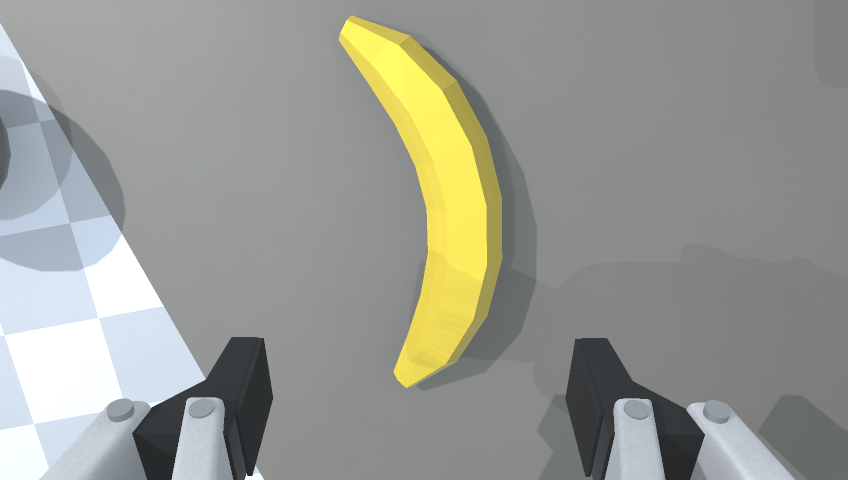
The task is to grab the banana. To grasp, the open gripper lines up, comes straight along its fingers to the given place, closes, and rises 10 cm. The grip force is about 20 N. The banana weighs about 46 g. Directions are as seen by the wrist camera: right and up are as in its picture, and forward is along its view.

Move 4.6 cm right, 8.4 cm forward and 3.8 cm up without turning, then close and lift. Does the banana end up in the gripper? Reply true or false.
false

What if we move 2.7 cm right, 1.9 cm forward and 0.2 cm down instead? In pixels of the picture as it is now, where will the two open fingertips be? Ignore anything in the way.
[394, 362] and [660, 363]

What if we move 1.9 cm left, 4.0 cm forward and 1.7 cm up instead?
[234, 280] and [471, 281]

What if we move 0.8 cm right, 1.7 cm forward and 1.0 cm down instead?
[317, 394] and [586, 394]
